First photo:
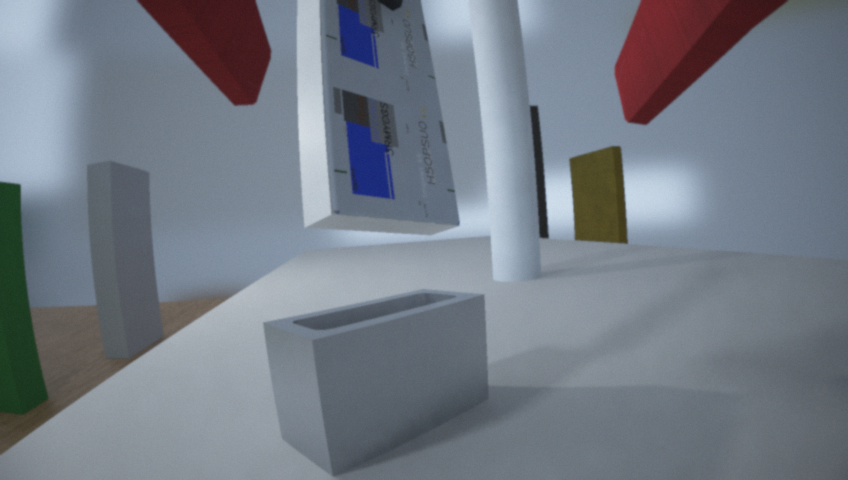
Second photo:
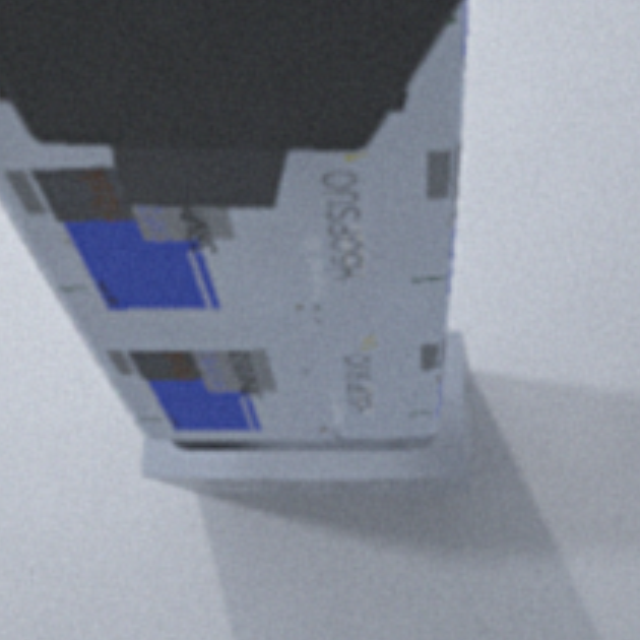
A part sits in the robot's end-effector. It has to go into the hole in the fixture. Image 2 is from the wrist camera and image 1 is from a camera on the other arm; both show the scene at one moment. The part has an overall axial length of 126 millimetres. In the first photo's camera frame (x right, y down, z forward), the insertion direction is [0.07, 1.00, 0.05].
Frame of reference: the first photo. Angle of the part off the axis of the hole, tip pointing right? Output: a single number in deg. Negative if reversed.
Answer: +3
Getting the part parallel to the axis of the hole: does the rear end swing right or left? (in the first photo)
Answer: Right
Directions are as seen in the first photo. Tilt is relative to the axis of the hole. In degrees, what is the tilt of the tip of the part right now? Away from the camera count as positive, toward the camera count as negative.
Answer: -13°
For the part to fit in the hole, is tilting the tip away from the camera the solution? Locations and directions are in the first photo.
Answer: Yes
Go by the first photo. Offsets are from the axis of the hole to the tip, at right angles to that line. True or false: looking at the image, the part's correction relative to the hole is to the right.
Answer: False
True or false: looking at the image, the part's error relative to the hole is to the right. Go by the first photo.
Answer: True
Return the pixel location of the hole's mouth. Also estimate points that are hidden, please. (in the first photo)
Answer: (380, 308)
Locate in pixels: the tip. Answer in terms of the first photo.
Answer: (390, 226)
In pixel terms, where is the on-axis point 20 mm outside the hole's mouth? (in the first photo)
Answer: (376, 255)
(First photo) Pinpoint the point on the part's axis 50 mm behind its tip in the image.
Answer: (375, 106)
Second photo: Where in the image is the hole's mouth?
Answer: (299, 407)
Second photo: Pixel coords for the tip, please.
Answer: (289, 401)
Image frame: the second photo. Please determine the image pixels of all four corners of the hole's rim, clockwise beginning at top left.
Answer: (173, 365), (434, 359), (435, 449), (168, 450)
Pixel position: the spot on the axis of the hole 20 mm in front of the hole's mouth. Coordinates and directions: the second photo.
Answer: (281, 392)
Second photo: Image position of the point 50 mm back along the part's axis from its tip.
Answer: (261, 291)
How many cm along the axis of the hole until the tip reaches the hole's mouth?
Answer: 3.0 cm
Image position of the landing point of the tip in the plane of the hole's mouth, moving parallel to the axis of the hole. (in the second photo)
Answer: (316, 423)
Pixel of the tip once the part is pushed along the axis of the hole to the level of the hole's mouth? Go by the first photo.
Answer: (396, 307)
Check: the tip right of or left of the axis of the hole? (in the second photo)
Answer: Right
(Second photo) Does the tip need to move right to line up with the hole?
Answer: No
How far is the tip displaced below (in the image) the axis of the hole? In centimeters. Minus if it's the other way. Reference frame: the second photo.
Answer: +0.4
